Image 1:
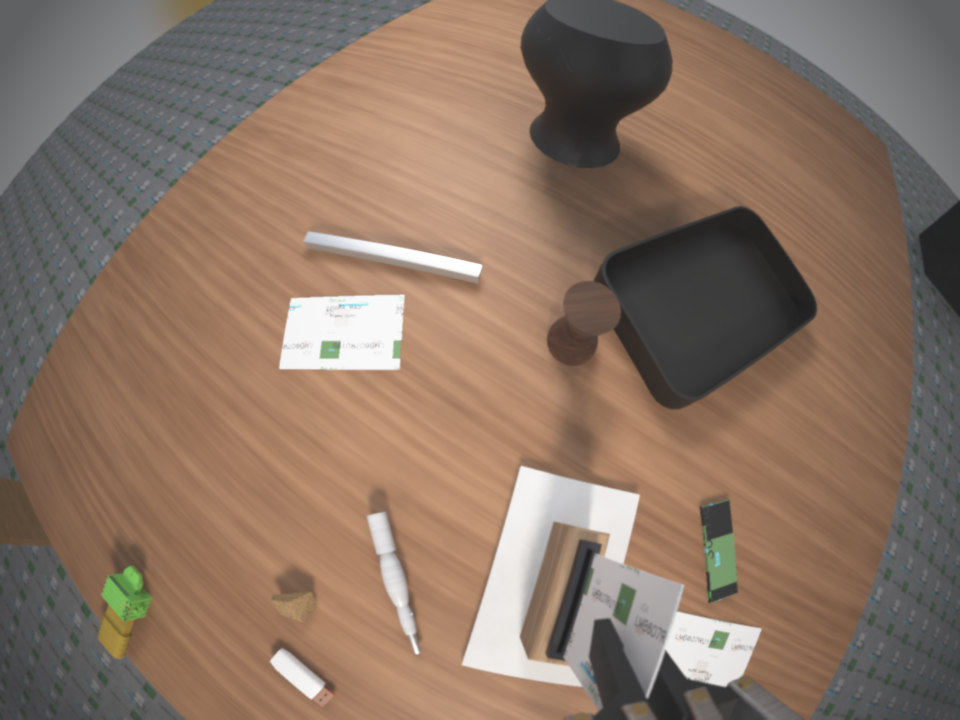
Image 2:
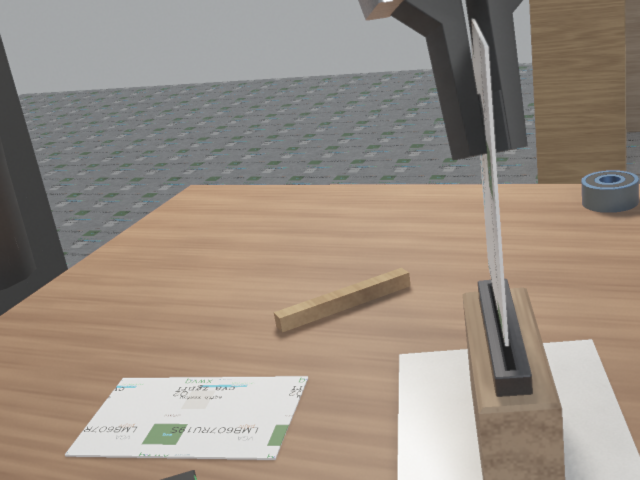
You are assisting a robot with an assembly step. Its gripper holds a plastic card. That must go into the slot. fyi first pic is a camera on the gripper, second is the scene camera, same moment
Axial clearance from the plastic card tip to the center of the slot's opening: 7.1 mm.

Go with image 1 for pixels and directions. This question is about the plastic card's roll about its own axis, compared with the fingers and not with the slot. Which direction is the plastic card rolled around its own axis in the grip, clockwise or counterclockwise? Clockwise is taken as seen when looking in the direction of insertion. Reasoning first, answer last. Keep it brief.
Across its tip, its midline runs from (565, 654) to (595, 556)
Square in the fingers, that would run from (579, 654) to (580, 555)
So it's rolled about 16° clockwise
Final answer: clockwise
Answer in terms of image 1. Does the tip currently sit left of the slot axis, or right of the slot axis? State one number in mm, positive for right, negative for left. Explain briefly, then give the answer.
Tip at (580, 606), slot at (575, 602)
Gap along the axis ≈ 7.1 mm
Pushed straight in, it lands at (576, 603)
Its miss has a component of 1.4 px right
Scale that way ≈ 2.0 px/mm
Offset = 1.4 / 2.0 = 0.7 mm
Final answer: 0.7
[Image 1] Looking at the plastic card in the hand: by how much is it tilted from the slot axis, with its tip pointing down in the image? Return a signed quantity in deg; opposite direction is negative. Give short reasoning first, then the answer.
Tip at (580, 606)
50 mm back along its center line: (615, 637)
If it were straight, that would be at (615, 637)
The difference has a component of 0.0 px up in the image
At about 2.46 px/mm, that's 0.0 / 2.46 = 0.0 mm
Its back end leans asin(0.0 / 50) = 0° that way
Final answer: 0
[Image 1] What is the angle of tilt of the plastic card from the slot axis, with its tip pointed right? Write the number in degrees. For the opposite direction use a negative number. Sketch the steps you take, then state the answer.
Tip at (580, 606)
50 mm back along its center line: (615, 637)
If it were straight, that would be at (615, 637)
The difference has a component of 0.0 px left
At about 2.64 px/mm, that's 0.0 / 2.64 = 0.0 mm
Its back end leans asin(0.0 / 50) = 0° that way
Final answer: 0
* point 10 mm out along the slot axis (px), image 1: (580, 607)
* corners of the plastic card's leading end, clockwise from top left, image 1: (594, 556), (596, 556), (566, 654), (564, 654)
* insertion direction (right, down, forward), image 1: [-0.02, 0.33, 0.94]
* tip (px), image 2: (497, 302)
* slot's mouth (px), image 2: (501, 322)
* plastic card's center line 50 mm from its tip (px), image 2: (486, 152)
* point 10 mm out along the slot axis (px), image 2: (499, 294)
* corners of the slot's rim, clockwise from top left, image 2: (489, 284), (497, 283), (516, 368), (507, 369)
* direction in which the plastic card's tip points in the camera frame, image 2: [0.14, 0.91, 0.38]
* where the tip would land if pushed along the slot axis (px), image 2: (499, 322)
